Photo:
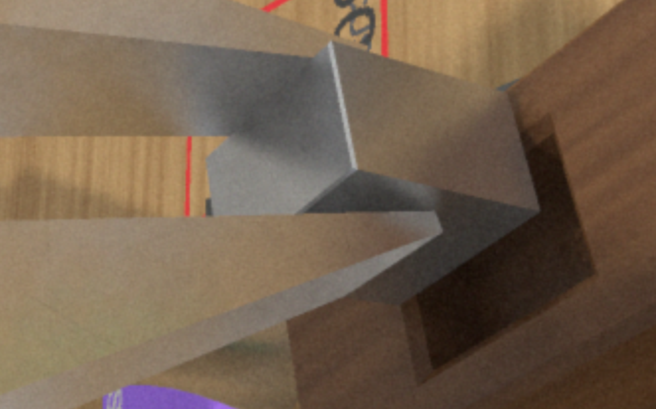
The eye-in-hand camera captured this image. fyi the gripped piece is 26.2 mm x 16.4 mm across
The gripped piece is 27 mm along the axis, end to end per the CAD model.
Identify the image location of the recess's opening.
(481, 253)

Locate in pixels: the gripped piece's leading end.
(453, 202)

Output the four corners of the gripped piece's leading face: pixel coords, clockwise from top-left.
(378, 195), (509, 93), (542, 211), (400, 306)

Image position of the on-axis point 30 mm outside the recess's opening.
(280, 214)

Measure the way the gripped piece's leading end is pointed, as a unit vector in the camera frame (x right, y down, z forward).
[0.79, 0.18, 0.58]

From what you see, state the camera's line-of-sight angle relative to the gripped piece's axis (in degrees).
49

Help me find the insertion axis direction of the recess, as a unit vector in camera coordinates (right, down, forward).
[0.79, 0.18, 0.58]

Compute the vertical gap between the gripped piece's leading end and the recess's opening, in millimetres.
1.7

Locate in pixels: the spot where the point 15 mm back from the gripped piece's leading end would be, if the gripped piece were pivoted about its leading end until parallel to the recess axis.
(359, 181)

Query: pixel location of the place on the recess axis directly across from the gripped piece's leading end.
(471, 251)

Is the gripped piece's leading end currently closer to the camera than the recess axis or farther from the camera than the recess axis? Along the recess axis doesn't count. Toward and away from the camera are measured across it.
Farther

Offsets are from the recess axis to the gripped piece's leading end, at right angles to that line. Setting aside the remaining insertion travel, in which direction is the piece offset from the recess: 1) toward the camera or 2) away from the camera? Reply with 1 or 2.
2
